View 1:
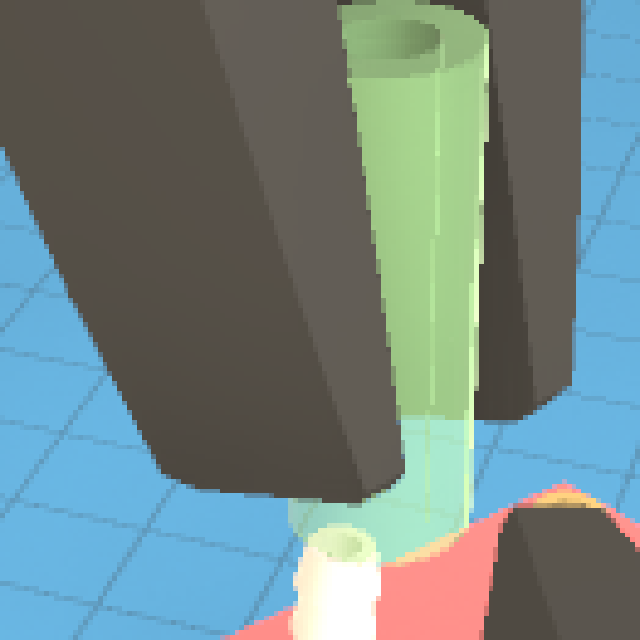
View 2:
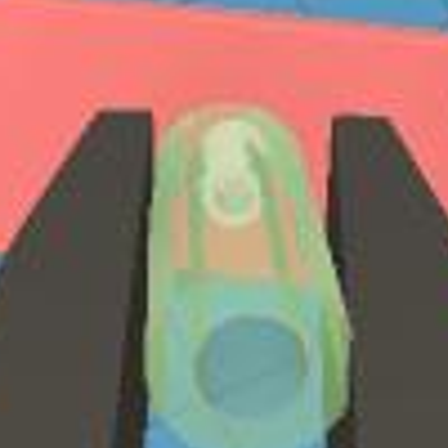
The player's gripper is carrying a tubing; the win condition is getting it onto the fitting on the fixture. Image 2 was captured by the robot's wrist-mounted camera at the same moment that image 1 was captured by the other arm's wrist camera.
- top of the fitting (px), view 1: (341, 544)
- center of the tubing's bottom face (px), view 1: (379, 518)
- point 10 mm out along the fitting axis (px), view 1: (354, 413)
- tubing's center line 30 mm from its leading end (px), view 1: (386, 85)
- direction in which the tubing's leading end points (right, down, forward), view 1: [0.09, 0.82, 0.56]
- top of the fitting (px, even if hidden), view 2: (233, 197)
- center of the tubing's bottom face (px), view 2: (228, 176)
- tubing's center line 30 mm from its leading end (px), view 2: (248, 345)
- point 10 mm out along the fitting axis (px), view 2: (233, 236)
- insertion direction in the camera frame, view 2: [0.01, -0.26, 0.97]
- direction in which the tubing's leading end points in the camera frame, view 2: [-0.04, -0.32, 0.95]
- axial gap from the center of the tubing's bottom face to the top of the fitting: 3 mm
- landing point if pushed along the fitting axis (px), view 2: (228, 166)
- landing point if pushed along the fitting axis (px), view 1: (375, 557)
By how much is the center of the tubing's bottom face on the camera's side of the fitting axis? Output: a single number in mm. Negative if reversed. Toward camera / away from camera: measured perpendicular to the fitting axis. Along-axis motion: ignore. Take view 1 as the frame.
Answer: 1
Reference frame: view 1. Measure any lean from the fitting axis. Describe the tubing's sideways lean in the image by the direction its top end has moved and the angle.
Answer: Left, 4°
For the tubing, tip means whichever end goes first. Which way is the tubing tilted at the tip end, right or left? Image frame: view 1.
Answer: Right
